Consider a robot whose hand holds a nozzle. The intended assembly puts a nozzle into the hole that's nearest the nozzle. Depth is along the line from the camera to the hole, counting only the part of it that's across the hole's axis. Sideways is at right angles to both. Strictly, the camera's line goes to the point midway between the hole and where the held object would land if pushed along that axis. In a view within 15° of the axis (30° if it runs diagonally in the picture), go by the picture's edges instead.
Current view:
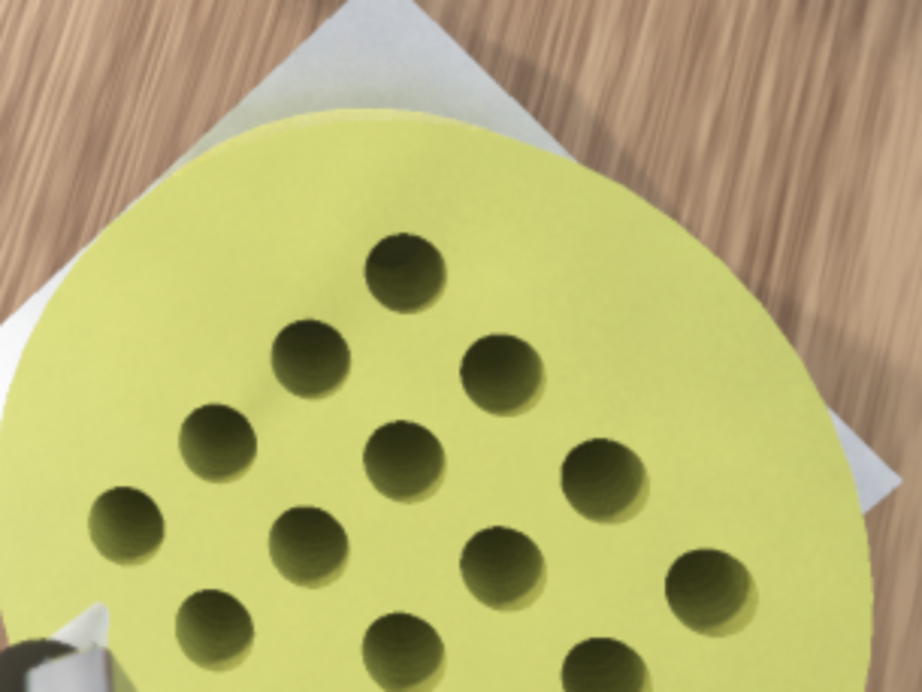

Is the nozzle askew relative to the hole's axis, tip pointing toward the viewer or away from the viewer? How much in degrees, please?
away, 10°

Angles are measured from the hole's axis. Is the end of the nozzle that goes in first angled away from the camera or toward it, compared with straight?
away

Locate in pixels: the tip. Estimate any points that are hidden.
x=99, y=612

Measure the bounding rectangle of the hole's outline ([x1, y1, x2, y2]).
[88, 486, 164, 566]

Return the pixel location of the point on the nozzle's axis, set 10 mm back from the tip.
x=89, y=632

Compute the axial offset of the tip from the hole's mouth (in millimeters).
29.1 mm

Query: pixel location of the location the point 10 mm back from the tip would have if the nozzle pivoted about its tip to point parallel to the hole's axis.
x=85, y=649

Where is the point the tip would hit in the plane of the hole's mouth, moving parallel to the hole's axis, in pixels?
x=132, y=527

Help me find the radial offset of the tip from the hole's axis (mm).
0.9 mm
